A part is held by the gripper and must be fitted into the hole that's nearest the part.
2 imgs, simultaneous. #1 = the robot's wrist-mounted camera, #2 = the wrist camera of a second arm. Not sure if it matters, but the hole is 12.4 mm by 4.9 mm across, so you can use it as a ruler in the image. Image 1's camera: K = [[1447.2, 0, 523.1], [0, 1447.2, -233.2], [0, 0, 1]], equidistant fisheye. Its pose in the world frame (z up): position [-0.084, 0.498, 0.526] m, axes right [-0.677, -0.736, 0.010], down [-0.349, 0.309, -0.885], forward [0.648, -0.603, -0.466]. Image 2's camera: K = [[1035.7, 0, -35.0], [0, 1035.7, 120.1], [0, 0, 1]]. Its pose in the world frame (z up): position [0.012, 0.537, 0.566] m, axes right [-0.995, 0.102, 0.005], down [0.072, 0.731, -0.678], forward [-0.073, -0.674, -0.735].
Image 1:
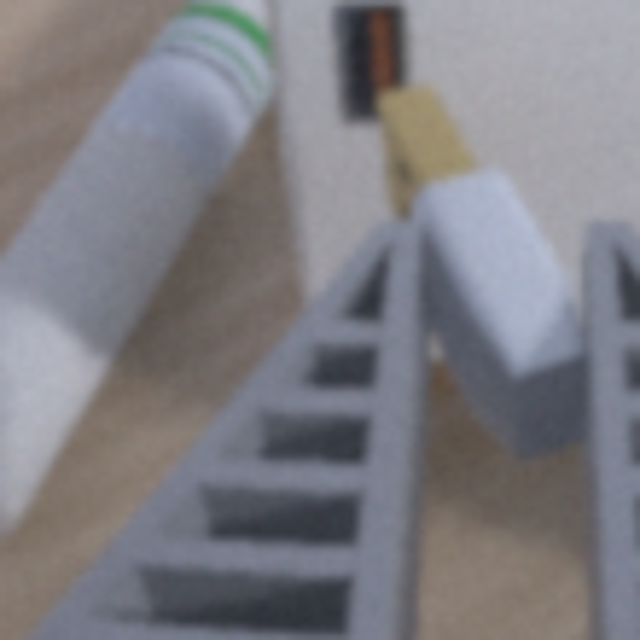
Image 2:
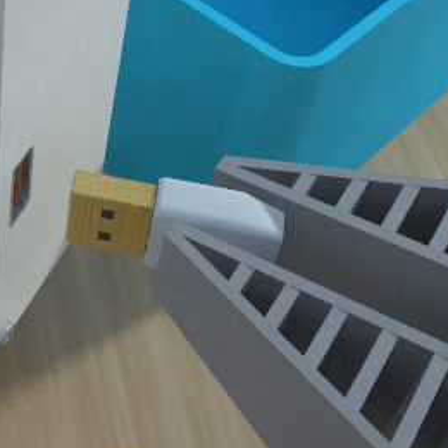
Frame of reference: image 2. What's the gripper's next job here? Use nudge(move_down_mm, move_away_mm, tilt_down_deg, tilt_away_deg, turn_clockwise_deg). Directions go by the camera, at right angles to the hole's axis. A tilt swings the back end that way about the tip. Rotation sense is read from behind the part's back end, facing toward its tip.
nudge(0.5, -3.8, 14, -10, 1)
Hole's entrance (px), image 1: (372, 64)
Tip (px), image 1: (407, 142)
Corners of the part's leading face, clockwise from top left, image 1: (377, 93), (430, 80), (436, 187), (386, 200)
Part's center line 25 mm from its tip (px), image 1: (524, 361)
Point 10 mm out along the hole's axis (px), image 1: (374, 144)
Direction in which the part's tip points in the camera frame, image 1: [-0.38, -0.43, 0.82]
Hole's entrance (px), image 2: (21, 186)
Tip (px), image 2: (70, 205)
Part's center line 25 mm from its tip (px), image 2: (242, 239)
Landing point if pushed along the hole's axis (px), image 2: (29, 186)
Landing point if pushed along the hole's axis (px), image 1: (405, 88)
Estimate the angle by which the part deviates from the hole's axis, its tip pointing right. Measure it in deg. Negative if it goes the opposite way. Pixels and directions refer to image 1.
-17
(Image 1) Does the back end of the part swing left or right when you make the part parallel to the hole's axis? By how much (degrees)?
Left, 17°
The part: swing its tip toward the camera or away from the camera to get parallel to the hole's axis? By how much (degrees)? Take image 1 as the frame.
Toward, 1°
